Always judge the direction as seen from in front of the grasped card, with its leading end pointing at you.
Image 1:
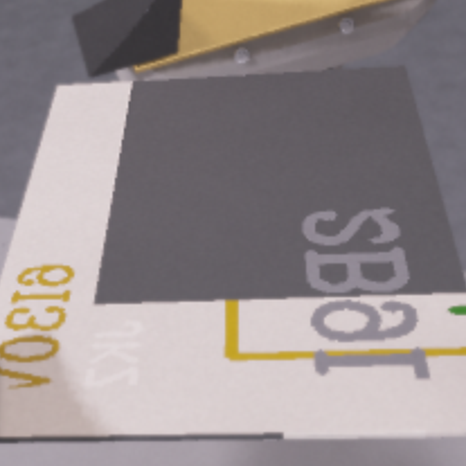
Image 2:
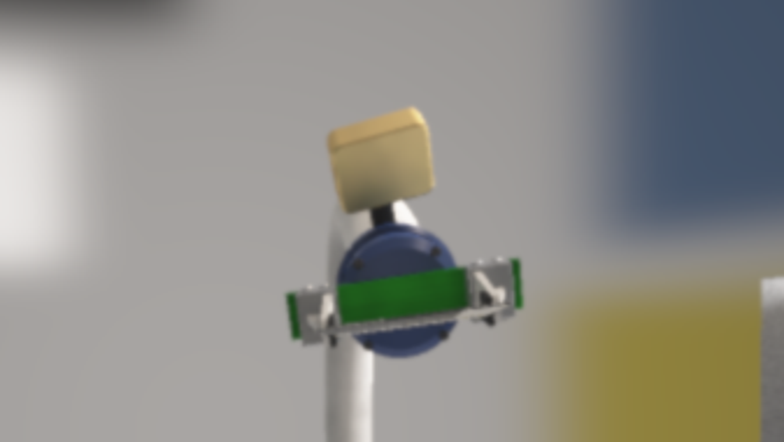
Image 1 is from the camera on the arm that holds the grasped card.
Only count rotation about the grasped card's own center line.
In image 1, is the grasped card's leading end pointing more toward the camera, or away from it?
away
